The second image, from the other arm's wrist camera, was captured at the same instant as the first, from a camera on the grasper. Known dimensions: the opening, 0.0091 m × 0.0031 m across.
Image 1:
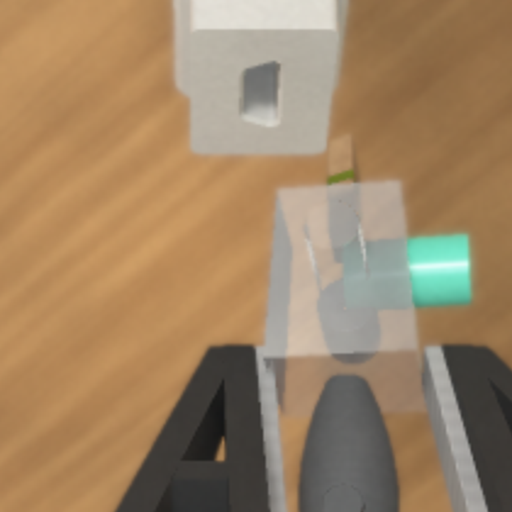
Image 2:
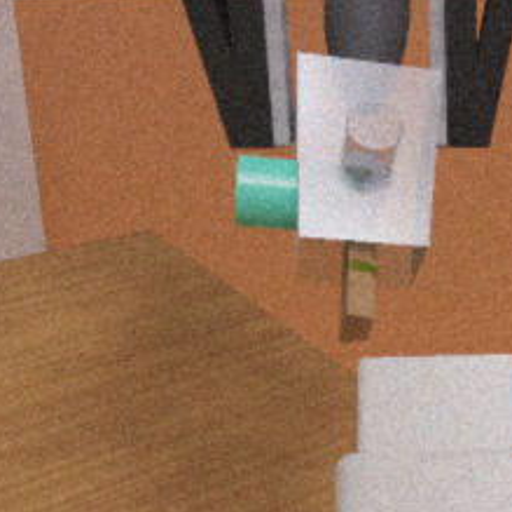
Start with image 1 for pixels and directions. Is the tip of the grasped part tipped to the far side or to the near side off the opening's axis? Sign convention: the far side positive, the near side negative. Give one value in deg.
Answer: -2.7

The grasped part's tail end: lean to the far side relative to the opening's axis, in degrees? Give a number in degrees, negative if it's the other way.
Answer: +2.7

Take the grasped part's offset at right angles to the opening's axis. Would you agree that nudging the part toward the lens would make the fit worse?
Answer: No

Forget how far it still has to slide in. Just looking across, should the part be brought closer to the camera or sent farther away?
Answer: closer

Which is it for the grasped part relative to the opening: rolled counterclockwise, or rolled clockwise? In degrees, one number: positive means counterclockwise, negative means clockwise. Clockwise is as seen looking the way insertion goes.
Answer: +10.1

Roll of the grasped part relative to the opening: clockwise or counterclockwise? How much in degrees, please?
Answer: 10.1° counterclockwise

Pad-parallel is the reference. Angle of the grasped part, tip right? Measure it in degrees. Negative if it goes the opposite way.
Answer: +1.3
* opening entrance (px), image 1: (261, 95)
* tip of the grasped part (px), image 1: (343, 157)
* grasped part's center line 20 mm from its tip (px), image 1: (346, 358)
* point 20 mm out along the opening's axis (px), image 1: (265, 286)
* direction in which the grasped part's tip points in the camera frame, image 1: [0.02, -0.91, 0.42]
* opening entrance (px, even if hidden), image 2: (444, 383)
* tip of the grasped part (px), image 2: (356, 329)
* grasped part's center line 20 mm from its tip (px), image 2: (363, 125)
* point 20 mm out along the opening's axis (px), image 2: (439, 162)
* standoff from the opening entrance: 5 mm
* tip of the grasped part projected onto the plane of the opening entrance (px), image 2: (356, 391)
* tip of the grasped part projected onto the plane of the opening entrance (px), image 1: (341, 108)
